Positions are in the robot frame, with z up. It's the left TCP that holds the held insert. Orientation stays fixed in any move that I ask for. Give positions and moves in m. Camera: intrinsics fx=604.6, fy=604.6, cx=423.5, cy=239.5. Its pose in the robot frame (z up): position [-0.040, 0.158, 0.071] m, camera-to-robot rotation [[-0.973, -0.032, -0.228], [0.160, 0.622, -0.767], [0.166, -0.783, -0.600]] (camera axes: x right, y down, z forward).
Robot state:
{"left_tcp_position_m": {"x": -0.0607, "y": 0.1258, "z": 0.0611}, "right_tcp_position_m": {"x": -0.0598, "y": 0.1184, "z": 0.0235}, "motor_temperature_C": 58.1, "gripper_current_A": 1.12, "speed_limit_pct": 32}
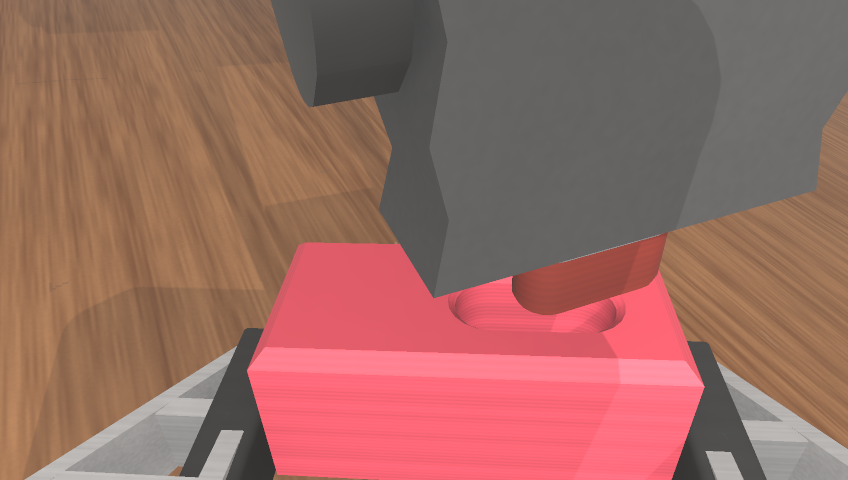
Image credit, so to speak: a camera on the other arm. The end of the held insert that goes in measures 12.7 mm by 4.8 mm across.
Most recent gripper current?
1.12 A
